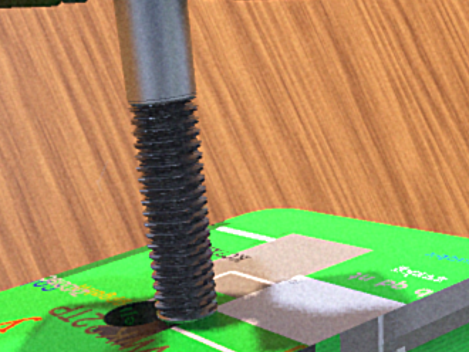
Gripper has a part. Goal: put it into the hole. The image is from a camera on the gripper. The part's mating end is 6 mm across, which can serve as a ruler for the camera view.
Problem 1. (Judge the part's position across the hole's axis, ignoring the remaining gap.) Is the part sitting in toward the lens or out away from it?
in
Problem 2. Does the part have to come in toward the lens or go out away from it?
out
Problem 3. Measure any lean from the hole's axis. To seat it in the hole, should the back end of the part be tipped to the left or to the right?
left
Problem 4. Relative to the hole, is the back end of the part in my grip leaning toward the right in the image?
Yes
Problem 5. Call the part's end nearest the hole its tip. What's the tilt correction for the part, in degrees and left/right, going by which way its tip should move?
2° right
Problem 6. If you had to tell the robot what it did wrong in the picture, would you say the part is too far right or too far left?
I'd say it's too far right.
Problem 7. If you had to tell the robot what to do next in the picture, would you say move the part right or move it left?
I'd say move it left.
